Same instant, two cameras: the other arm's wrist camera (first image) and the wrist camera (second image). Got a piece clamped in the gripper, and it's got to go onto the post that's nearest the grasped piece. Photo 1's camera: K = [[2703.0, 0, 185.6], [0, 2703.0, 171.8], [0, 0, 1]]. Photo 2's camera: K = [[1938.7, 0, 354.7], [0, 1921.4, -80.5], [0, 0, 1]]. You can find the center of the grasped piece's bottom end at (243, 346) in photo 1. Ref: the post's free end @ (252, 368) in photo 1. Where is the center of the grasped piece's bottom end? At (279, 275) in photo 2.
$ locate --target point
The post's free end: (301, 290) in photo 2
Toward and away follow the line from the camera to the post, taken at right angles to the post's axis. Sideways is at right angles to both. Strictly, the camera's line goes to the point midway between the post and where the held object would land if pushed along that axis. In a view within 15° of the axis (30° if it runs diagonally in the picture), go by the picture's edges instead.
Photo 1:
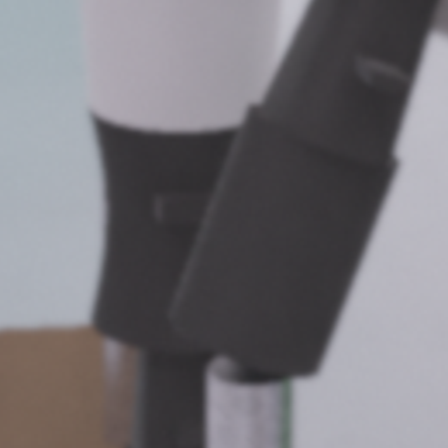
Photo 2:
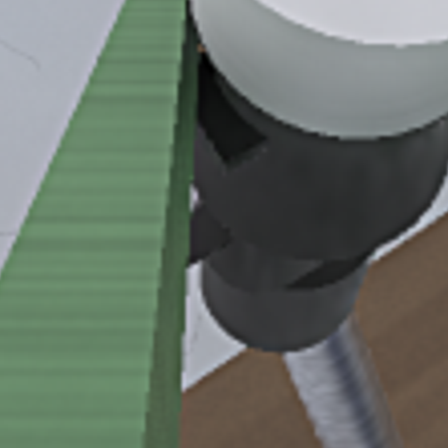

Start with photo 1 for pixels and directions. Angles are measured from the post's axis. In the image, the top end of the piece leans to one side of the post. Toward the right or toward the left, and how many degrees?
Toward the right, 20°
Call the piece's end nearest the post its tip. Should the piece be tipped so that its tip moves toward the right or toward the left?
Its tip should move toward the right.
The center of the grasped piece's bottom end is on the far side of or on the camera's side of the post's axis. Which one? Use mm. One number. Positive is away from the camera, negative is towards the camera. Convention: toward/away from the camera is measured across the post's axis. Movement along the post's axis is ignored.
-1.2
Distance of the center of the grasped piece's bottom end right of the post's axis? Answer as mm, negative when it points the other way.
-0.8
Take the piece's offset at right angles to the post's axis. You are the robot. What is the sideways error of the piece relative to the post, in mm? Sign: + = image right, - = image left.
-0.8 mm
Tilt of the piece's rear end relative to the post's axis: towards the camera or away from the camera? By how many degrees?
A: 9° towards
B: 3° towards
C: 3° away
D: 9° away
D
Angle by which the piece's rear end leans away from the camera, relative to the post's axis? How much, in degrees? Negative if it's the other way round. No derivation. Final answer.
9
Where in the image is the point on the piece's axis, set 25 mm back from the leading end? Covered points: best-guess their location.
(346, 78)
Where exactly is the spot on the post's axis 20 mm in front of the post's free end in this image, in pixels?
(254, 151)
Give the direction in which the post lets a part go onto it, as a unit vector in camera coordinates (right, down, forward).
[0.00, 0.95, 0.33]
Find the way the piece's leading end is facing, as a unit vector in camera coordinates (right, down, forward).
[-0.35, 0.92, 0.18]
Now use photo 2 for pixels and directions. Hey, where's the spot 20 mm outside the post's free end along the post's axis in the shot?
(252, 165)
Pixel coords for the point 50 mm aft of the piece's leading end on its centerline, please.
(335, 56)
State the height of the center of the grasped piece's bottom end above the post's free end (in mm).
2.6 mm
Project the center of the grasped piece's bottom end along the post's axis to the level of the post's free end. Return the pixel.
(285, 290)
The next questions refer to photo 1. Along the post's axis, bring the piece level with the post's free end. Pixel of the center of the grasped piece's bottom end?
(243, 374)
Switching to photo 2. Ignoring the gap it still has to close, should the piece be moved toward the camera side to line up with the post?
Yes
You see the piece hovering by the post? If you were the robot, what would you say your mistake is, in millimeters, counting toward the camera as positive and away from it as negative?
-0.7 mm
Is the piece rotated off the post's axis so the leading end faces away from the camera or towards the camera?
Away
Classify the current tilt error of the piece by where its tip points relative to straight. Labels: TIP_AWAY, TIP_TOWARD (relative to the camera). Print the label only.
TIP_AWAY
